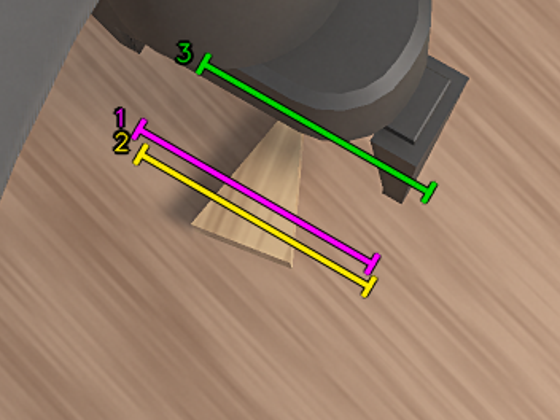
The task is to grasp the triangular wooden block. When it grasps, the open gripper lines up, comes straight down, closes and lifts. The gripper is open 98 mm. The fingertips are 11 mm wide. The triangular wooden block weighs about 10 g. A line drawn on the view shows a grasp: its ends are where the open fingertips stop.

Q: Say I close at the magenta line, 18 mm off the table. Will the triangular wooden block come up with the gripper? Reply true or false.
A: false
